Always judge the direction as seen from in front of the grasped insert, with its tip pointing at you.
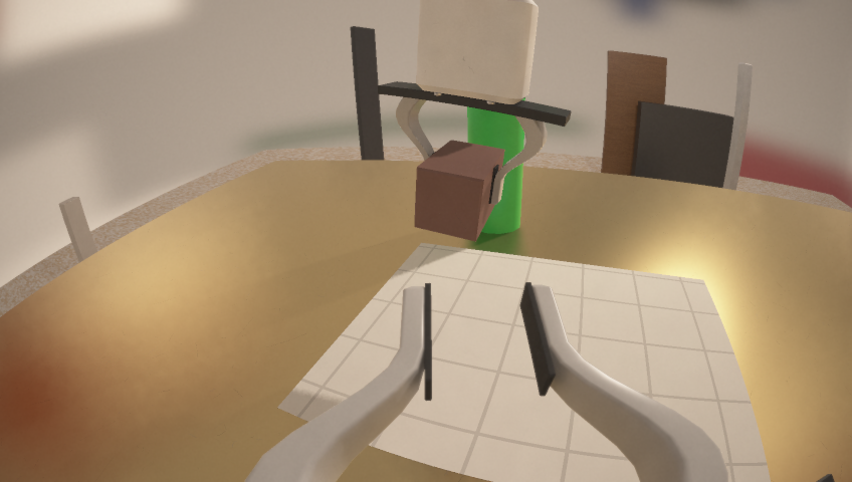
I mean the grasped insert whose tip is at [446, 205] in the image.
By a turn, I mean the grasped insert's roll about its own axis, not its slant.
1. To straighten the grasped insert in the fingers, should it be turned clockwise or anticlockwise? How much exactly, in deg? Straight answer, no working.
0 deg
